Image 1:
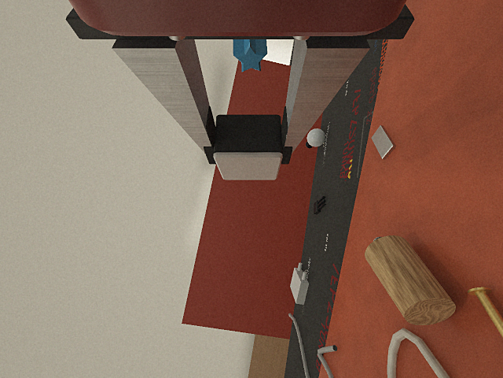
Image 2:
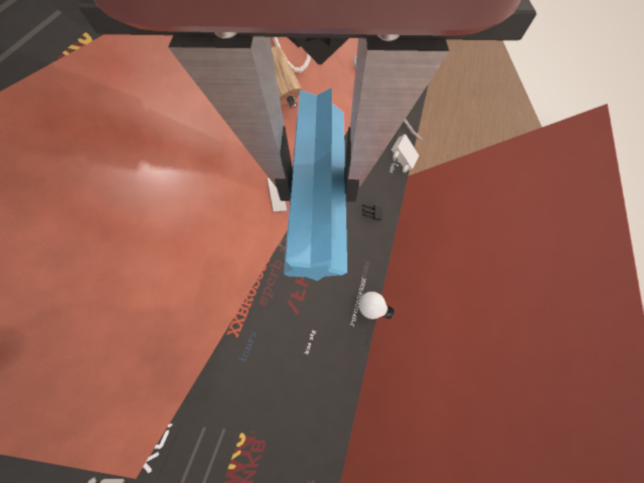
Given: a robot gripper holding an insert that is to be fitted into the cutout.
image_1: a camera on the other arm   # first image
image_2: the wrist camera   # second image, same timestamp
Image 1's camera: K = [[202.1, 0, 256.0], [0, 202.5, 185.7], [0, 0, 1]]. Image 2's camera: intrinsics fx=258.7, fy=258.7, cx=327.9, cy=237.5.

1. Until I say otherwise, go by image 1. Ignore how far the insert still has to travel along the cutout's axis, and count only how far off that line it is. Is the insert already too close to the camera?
No
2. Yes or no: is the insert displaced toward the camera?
No
